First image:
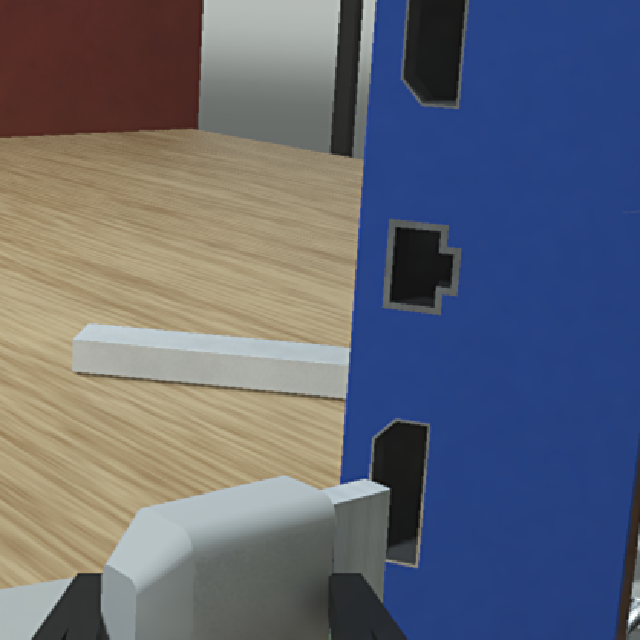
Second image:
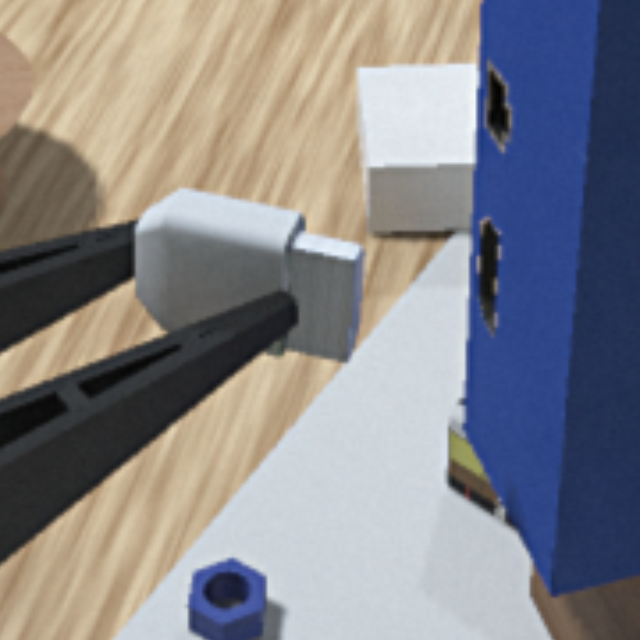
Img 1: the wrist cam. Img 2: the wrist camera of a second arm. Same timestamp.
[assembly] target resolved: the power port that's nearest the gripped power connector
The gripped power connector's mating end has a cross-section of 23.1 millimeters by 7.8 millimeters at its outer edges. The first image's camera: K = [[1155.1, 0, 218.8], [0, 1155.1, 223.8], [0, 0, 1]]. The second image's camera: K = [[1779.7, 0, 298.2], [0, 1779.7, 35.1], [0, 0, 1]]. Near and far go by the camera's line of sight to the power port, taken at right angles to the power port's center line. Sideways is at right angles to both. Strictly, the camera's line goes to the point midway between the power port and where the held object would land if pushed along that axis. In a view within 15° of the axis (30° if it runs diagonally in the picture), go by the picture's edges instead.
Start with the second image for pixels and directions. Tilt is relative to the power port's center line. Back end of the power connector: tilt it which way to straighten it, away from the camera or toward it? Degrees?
Toward the camera, 24°

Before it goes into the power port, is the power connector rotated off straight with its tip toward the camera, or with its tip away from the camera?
It's rotated with its tip toward the camera.

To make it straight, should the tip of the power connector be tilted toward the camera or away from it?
The tip should be tilted 24° away from the camera.

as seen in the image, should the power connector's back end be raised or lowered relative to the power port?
it should be lowered.

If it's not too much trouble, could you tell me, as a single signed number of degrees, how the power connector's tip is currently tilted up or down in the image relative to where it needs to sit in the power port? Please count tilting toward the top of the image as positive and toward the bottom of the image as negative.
-24°
